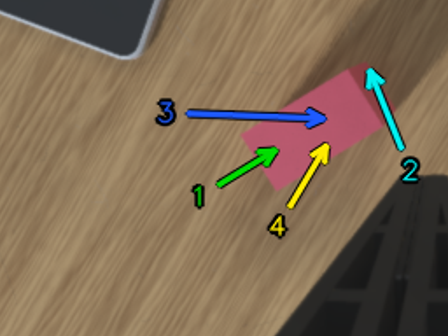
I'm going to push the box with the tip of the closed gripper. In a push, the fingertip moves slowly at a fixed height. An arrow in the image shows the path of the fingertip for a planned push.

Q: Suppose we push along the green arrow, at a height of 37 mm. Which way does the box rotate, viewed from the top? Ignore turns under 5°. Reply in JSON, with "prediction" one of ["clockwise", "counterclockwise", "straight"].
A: {"prediction": "straight"}
